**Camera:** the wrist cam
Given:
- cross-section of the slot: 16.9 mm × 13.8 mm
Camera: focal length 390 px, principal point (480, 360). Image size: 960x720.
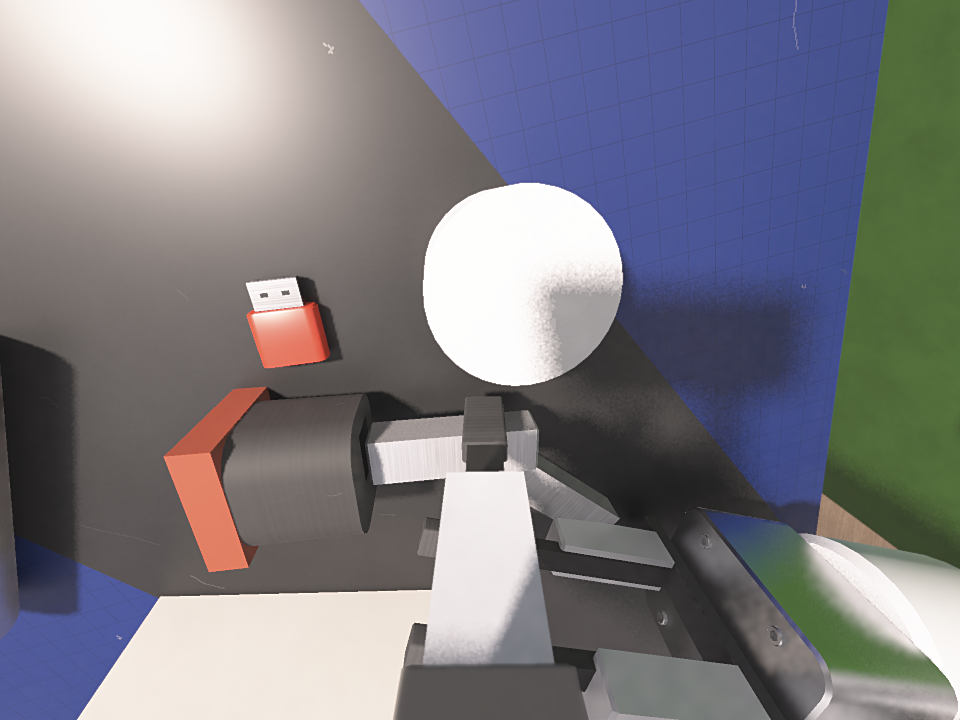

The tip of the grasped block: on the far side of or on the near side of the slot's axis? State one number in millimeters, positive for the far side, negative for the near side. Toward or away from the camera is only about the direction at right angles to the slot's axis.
-3
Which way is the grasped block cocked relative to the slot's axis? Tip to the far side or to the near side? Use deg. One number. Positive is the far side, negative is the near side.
0.0
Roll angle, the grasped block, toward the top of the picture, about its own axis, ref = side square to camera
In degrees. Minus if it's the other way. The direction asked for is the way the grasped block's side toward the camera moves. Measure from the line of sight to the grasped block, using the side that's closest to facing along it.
-34.6
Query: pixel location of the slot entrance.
(365, 447)
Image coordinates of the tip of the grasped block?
(369, 453)
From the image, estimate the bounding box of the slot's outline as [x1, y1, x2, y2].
[358, 413, 371, 482]
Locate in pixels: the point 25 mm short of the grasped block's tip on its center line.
(449, 446)
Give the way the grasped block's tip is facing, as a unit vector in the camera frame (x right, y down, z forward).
[-0.99, 0.06, -0.11]
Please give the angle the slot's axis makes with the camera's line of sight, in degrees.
79.3°
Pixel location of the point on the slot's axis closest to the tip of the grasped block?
(371, 446)
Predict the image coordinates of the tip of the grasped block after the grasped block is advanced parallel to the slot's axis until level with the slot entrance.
(363, 453)
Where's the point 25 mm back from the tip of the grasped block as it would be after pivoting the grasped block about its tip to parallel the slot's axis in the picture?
(449, 446)
